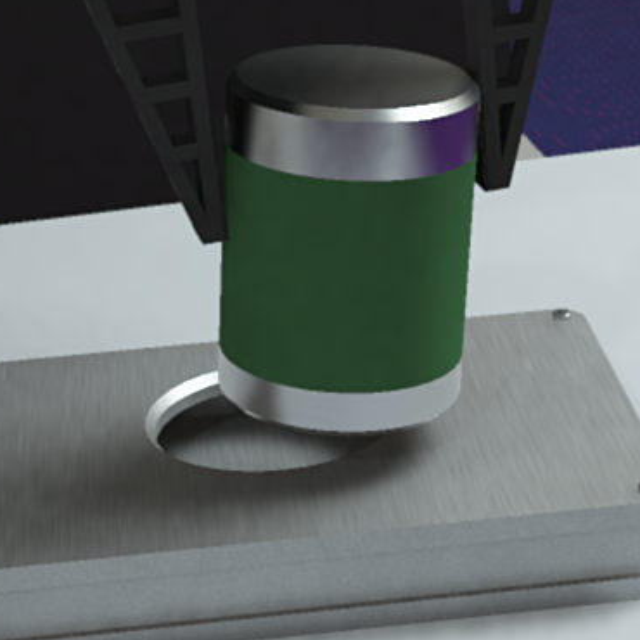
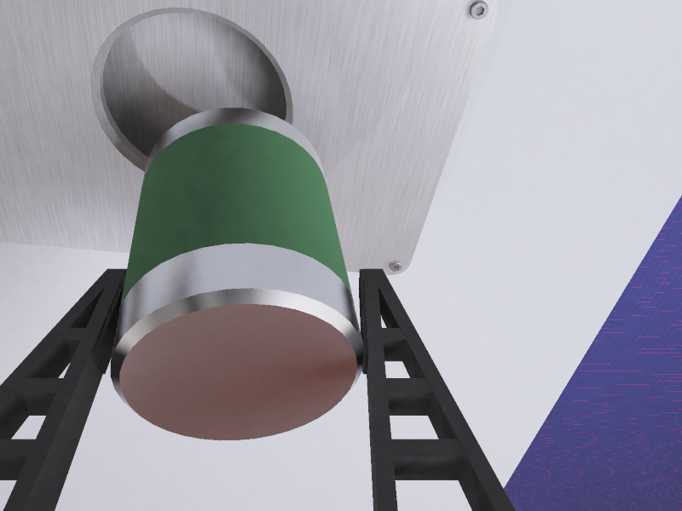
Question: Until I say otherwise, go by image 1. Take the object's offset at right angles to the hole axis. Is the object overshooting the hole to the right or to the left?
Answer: right

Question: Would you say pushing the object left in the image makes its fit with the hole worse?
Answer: No

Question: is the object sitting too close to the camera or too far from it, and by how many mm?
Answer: too close to the camera, 15.5 mm

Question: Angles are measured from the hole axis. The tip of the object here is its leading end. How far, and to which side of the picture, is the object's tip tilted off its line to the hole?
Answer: 6° to the left

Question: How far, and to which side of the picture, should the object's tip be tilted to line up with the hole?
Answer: 6° to the right

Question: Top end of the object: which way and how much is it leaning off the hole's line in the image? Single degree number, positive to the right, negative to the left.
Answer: 6°
